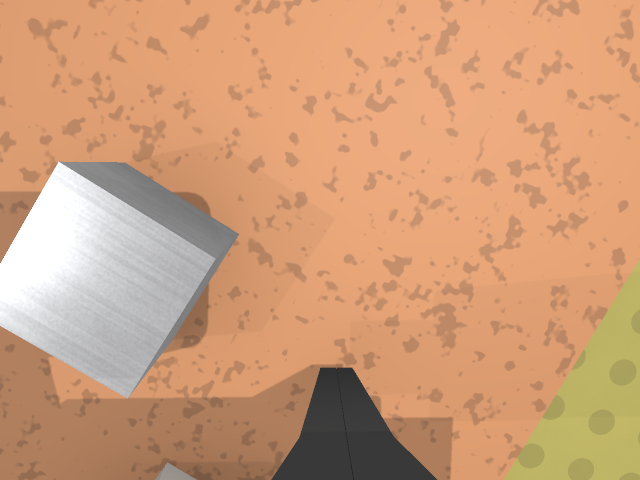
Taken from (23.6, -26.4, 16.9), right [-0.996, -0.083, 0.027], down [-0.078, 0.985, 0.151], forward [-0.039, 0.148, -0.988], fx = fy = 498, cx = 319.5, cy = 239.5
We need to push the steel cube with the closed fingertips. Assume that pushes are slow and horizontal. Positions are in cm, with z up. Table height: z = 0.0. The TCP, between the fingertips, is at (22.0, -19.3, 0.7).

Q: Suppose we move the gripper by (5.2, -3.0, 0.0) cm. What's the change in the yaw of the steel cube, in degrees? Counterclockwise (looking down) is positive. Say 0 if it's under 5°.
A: 0

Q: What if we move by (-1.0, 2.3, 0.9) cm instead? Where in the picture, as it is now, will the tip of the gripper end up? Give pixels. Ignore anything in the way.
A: (362, 455)

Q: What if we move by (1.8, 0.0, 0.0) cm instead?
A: (284, 373)

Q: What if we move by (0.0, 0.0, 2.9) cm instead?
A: (341, 419)

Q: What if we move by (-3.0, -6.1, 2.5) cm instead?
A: (469, 215)

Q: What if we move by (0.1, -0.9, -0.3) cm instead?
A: (333, 346)
